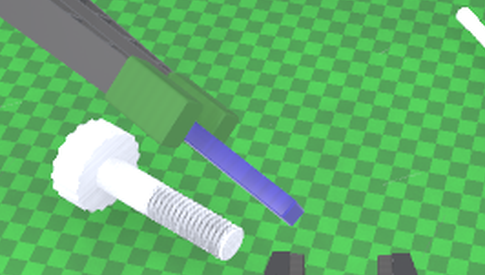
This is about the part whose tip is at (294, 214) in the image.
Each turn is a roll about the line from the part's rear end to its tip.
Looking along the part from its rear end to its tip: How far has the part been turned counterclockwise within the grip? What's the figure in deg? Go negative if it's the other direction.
15
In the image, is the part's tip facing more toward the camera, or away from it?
Toward
